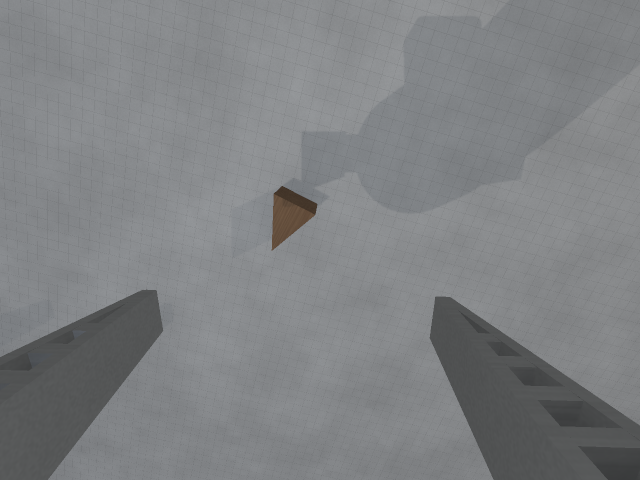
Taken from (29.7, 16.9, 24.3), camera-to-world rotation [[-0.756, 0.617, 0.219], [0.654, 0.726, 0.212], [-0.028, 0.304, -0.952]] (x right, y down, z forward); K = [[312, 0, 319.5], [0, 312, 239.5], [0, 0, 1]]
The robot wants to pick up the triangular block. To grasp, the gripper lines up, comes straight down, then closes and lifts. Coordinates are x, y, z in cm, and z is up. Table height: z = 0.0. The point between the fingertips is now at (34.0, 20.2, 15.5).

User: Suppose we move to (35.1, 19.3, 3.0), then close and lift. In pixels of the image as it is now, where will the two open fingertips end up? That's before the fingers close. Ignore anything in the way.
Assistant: (231, 218) and (356, 221)

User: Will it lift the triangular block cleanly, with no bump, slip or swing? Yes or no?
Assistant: Yes
